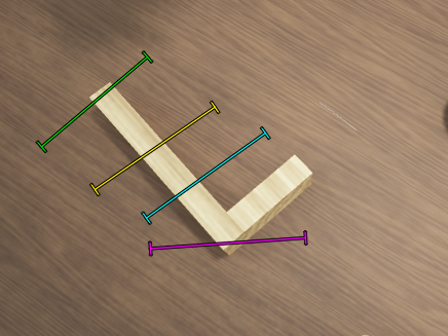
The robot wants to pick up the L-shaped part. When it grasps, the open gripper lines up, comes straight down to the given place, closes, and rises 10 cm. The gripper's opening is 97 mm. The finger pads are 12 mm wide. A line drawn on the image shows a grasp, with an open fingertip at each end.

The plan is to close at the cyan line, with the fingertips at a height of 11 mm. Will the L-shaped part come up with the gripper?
Yes.
